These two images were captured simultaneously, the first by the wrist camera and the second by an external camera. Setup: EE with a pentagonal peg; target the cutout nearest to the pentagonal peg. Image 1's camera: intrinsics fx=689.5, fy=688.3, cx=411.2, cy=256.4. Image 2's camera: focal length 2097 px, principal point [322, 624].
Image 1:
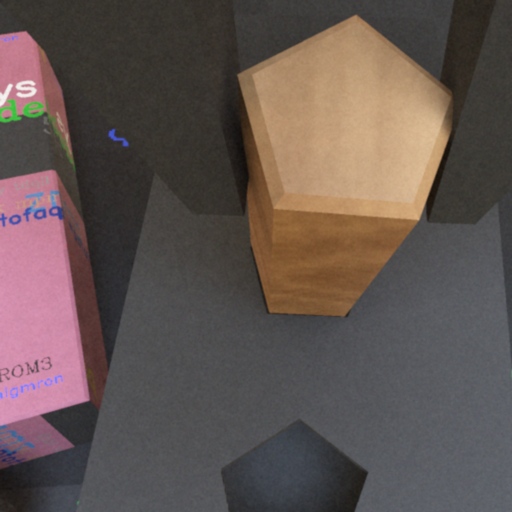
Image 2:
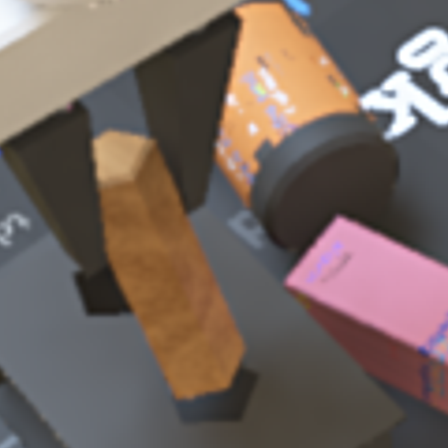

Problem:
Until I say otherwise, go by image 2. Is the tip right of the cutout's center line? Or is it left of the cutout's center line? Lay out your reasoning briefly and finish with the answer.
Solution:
Tip at [204, 371], cutout at [211, 388]
Gap along the axis ≈ 4.6 mm
Pushed straight in, it lands at [206, 382]
Its miss has a component of 4.3 px left
Scale that way ≈ 4.03 px/mm
Offset = 4.3 / 4.03 = 1.1 mm
Answer: Left
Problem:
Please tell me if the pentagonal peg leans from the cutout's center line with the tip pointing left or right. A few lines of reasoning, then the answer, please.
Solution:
Tip at [204, 371]
50 mm back along its center line: [132, 213]
If it were straight, that would be at [185, 234]
The difference has a component of 49.8 px left
At about 4.4 px/mm, that's 49.8 / 4.4 = 11.3 mm
Its upper end leans asin(11.3 / 50) = 13° that way, so its tip points right
Answer: Right
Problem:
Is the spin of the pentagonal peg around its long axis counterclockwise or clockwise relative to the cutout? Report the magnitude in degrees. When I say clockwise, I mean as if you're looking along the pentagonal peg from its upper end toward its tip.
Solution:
1° counterclockwise
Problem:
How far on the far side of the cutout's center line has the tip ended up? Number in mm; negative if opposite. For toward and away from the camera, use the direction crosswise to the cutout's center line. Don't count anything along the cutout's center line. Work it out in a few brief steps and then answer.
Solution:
Image 2: tip at [204, 371], cutout at [211, 388]
Image 1: tip at [309, 266], cutout at [311, 267]
Let g be the gap along the axis, d the offset away from image 2's camera, and s the offset to the right in image 2
s ≈ -1.1 mm
In image 2 it looks 4.4 mm out along the axis: 0.61 g + 0.8 d = 4.4
In image 1 it looks 0.3 mm out along the axis: 0.5 g - 0.72 d + 0.48 s = 0.3
Solving: g = 4.6 mm, d = 2.0 mm
Answer: 2.0
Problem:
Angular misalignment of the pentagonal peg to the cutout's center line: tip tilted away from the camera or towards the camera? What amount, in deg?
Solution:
13° towards
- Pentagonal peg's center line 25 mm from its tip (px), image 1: [320, 230]
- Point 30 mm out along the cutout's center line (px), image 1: [308, 171]
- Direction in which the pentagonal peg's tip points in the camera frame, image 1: [-0.20, 0.22, 0.95]
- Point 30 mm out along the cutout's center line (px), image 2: [200, 310]
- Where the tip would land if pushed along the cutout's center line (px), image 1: [310, 278]
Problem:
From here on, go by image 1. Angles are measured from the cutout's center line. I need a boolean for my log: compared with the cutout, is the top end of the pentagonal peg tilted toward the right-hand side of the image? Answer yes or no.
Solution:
yes
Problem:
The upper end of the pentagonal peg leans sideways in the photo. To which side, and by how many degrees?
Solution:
Right, 4°
